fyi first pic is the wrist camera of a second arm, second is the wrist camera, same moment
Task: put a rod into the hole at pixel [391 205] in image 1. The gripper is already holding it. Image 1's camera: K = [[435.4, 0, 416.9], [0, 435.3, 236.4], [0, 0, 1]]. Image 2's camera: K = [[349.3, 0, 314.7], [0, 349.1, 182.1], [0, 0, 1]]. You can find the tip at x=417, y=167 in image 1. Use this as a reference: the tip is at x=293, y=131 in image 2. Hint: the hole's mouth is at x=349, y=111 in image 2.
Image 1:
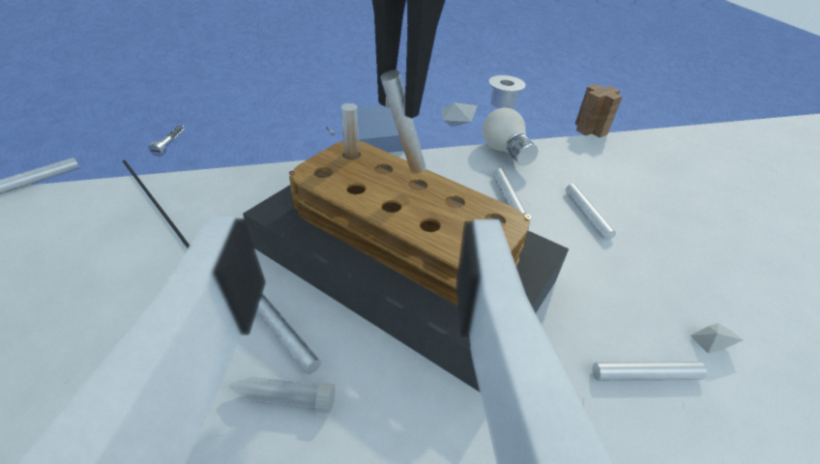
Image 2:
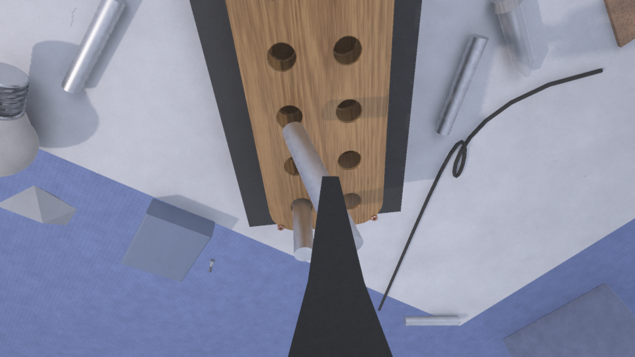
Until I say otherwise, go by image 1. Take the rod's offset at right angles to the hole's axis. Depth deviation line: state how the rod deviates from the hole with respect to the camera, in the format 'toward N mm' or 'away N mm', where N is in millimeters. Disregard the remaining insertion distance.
away 25.2 mm

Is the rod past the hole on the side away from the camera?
Yes

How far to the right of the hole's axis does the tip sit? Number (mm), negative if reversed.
17.4

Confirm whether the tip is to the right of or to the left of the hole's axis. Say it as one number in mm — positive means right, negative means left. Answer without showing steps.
17.4

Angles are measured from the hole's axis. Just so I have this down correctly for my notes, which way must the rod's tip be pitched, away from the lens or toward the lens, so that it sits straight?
Toward

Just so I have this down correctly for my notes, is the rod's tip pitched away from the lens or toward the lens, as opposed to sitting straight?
Away

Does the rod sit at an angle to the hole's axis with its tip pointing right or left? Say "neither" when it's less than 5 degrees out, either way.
right
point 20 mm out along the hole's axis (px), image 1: x=391, y=182
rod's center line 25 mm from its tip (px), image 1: x=409, y=139
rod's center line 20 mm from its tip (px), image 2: x=305, y=156
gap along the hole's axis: 15.5 mm
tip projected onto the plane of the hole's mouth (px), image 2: x=292, y=117
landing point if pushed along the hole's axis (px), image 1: x=416, y=185
